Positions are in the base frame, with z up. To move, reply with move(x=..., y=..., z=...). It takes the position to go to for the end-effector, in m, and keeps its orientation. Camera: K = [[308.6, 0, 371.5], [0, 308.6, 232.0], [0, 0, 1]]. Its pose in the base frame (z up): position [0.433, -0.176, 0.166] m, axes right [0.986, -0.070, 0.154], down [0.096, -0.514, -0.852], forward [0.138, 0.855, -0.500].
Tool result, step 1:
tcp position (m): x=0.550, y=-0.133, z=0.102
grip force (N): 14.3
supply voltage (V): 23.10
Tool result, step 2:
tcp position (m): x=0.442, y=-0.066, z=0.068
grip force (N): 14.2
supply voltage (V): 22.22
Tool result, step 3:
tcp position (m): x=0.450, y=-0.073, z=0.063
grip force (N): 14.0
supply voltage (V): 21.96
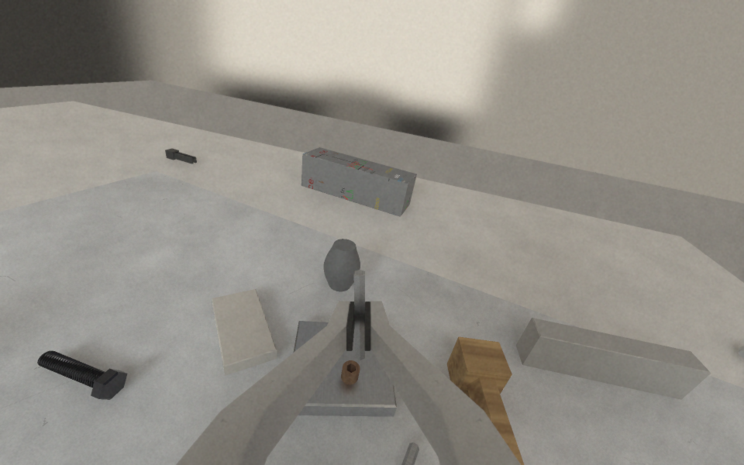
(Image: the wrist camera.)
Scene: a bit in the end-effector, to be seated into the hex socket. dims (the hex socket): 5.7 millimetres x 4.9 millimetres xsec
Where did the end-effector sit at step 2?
x=0.442, y=-0.066, z=0.068
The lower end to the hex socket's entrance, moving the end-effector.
move(x=0.449, y=-0.063, z=0.041)
